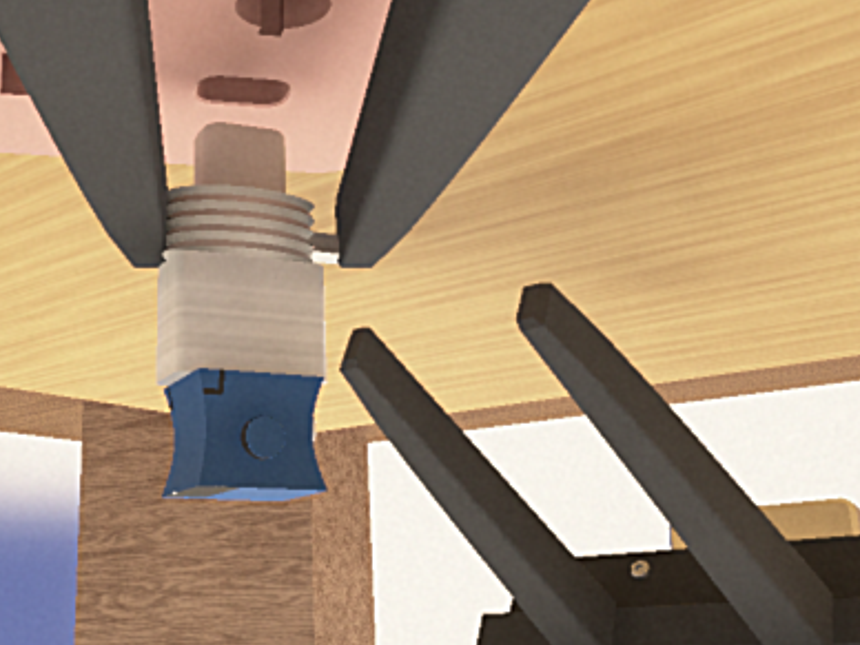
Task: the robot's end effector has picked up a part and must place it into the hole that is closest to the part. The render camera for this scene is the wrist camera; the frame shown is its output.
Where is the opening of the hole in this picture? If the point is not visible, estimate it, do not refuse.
[242, 92]
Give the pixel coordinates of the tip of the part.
[239, 135]
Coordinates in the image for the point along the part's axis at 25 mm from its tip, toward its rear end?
[240, 296]
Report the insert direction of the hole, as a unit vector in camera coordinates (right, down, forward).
[0.00, -0.95, 0.32]
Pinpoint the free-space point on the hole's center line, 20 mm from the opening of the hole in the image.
[243, 214]
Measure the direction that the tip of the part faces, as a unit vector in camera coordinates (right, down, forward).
[0.00, -0.95, 0.32]
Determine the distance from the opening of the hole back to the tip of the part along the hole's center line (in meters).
0.0080 m
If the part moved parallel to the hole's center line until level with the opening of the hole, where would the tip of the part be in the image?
[239, 87]
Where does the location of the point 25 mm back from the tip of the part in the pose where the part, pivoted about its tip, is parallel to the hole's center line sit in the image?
[240, 296]
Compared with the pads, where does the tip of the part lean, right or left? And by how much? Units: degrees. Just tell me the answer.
0 deg
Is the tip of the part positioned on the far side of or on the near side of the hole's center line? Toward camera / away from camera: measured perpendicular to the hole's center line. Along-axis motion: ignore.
near side
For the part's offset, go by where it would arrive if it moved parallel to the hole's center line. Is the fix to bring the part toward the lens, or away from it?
Away from the lens, 1.6 mm.
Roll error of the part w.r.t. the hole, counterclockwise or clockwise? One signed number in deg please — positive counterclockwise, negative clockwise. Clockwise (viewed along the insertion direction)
-10
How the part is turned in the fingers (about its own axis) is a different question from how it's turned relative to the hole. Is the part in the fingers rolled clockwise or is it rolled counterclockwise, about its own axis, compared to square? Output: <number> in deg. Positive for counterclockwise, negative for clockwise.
-20
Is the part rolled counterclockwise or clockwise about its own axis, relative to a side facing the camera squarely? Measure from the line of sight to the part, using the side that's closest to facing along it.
clockwise
